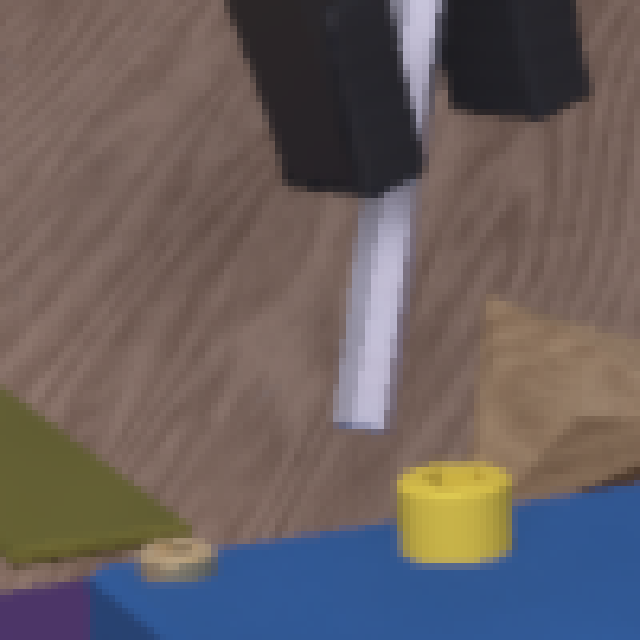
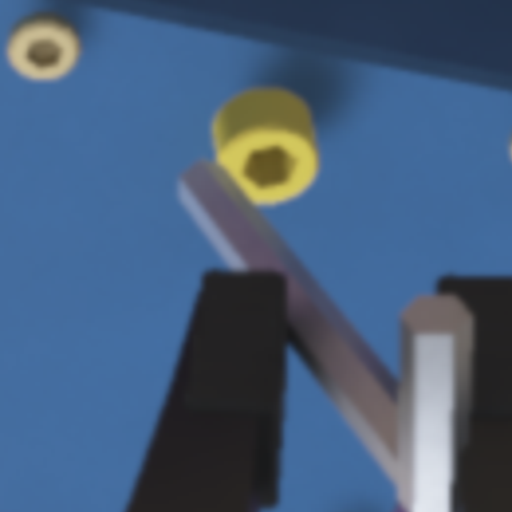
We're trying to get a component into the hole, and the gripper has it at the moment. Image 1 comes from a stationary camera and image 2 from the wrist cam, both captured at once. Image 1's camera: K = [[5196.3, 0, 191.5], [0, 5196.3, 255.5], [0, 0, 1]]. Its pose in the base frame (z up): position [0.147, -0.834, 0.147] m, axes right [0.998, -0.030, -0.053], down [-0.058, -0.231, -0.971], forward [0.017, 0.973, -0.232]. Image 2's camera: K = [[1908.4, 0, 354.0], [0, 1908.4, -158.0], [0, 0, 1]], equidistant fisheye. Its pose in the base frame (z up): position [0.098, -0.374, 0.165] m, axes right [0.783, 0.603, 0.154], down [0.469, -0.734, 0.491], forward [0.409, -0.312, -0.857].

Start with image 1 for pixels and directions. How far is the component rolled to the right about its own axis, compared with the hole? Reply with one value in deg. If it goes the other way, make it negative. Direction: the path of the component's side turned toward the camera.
19
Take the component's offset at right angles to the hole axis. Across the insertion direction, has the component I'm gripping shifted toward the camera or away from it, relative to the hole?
It has shifted toward the camera.
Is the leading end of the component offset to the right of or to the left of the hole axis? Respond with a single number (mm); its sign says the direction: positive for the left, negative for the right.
6.8
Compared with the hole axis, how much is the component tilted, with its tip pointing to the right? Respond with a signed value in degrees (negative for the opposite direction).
-10
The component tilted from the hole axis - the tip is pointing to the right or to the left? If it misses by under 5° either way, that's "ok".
Left
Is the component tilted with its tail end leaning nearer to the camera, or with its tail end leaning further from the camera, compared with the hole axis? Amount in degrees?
16° further
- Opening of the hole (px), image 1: x=453, y=476
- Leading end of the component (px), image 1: x=362, y=429
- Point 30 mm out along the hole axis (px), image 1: x=437, y=94
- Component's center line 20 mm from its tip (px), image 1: x=396, y=169
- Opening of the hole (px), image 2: x=269, y=167
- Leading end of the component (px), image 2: x=200, y=180
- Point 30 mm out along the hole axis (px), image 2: x=317, y=416
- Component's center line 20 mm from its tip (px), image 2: x=302, y=312
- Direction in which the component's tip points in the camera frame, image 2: [-0.45, -0.36, 0.82]
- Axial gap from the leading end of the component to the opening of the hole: 4.6 mm
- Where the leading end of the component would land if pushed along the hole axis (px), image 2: x=195, y=146
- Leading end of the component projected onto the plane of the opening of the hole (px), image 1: x=365, y=487
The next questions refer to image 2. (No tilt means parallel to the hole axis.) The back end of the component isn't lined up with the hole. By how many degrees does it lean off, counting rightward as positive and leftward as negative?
+18°
